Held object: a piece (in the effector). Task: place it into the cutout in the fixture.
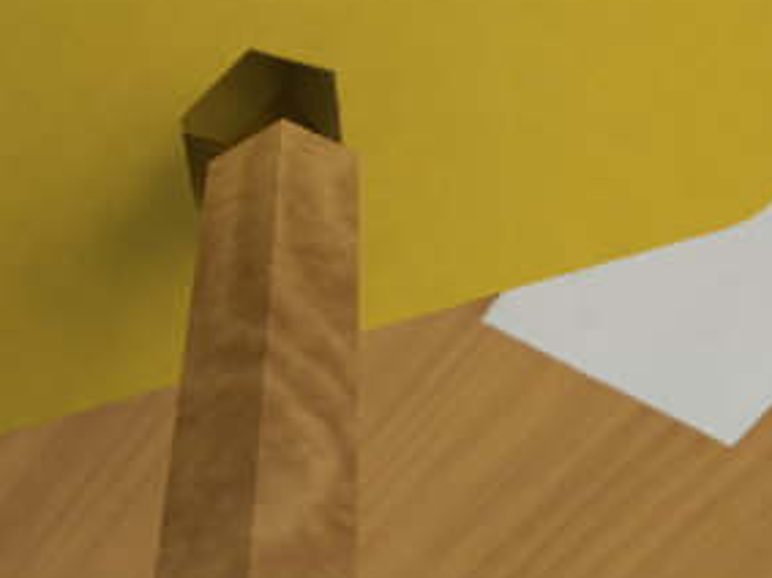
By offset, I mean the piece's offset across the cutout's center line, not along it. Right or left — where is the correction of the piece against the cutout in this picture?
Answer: Right
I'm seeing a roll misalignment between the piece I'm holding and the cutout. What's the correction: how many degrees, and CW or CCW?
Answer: 6.2° CCW
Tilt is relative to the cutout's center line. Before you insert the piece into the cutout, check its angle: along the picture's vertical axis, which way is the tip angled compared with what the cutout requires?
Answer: Up
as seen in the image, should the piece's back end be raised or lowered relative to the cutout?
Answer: it should be raised.
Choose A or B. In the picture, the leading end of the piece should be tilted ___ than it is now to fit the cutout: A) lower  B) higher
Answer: A
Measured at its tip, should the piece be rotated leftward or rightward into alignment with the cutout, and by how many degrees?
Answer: Leftward, 13.7°
